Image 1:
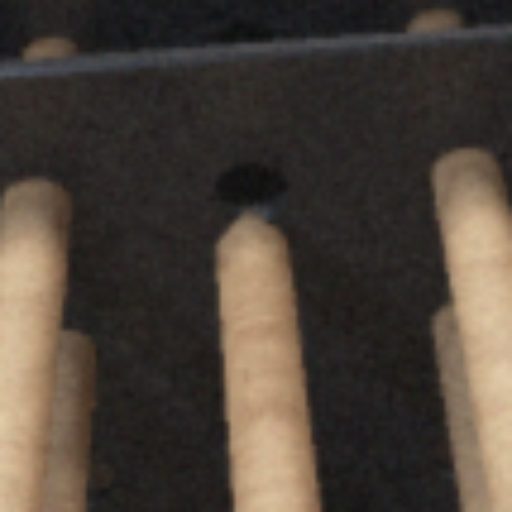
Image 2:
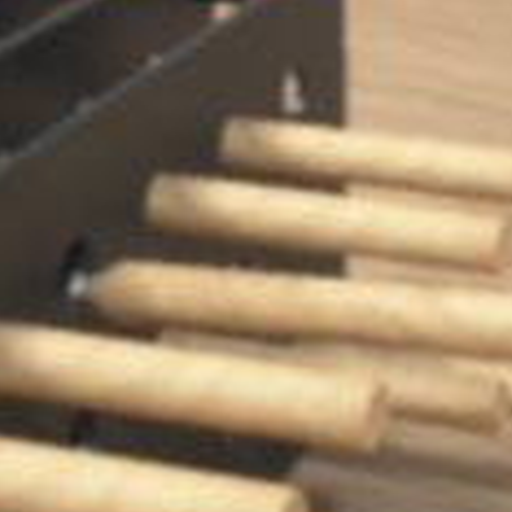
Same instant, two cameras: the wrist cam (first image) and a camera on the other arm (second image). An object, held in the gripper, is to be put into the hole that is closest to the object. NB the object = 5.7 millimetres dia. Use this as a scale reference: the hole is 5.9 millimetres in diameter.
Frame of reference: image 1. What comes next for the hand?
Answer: Tilt the object's tail end 2 degrees to the left, pivoting on its tip. Move the object 2 mm nearer to the camera. Then guide it straight in.
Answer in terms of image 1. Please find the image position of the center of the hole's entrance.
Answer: (252, 194)
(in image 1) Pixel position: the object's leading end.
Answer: (249, 220)
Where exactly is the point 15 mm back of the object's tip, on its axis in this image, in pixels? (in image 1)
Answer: (263, 365)
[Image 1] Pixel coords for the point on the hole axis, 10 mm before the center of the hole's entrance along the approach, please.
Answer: (256, 288)
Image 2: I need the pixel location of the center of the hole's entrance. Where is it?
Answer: (76, 271)
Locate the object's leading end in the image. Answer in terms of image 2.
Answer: (88, 289)
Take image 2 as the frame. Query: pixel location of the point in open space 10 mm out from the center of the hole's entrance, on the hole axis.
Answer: (172, 285)
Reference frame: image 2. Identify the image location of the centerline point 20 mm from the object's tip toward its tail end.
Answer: (285, 307)
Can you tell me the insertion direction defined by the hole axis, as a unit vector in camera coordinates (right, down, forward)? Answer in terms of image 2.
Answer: [-0.97, -0.09, 0.23]
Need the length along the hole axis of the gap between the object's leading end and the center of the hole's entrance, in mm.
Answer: 1
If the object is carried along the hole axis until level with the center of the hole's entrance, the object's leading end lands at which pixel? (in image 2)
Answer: (75, 288)
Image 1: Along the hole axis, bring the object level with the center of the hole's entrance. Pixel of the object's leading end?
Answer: (248, 208)
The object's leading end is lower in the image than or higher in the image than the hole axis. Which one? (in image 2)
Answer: Lower
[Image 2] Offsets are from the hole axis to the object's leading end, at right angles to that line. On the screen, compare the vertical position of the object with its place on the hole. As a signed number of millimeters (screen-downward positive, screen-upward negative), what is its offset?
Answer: +2 mm
